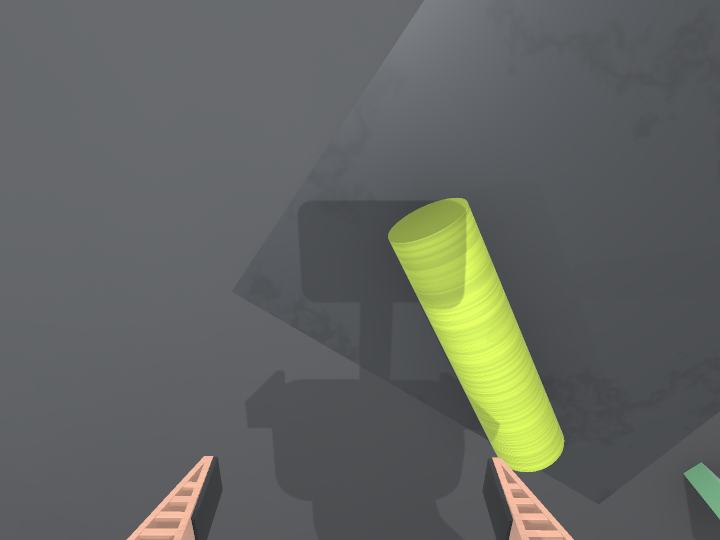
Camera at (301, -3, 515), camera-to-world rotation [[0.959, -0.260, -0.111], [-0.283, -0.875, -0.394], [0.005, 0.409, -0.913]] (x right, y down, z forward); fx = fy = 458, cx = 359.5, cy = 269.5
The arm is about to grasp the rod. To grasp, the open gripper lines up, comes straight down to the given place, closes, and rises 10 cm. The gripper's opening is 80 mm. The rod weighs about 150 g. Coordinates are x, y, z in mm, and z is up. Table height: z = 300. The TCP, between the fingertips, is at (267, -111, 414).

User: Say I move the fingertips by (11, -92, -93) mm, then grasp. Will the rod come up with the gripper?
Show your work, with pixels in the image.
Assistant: Open fingertips: (349, 450) and (490, 451)
Their height above the table: 22 mm
Way in: a finger hits the rod at (505, 456).
Answer: No.
